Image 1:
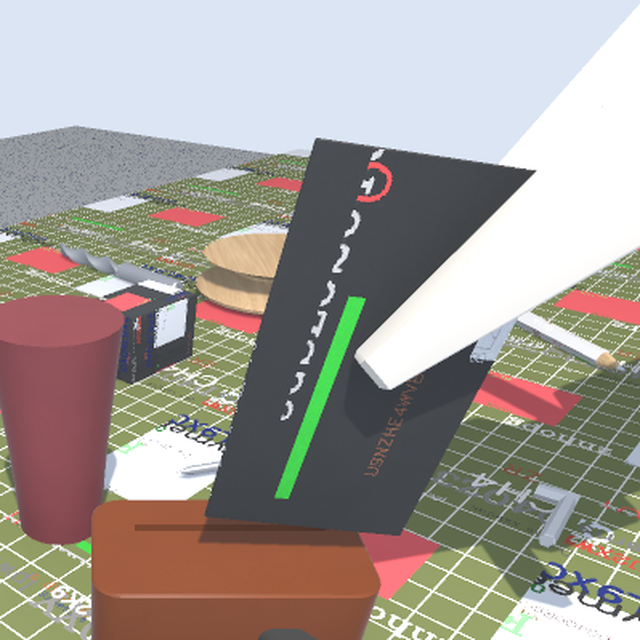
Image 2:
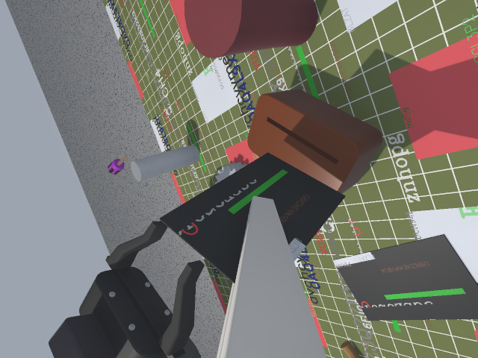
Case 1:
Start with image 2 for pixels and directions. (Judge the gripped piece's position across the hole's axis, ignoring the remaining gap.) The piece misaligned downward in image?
Yes
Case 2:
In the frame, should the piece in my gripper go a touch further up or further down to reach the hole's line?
up
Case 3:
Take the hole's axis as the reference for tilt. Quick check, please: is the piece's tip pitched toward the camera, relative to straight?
No
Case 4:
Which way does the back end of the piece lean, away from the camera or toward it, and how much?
Toward the camera, 3 degrees.
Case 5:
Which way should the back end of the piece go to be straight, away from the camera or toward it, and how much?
Away from the camera, 3 degrees.
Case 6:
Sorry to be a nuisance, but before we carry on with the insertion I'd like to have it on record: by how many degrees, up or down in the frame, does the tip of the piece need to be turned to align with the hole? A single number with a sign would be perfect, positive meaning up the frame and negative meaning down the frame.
-7°
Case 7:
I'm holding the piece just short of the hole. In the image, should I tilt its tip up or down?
Down
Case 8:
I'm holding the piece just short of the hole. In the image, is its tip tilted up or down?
Up
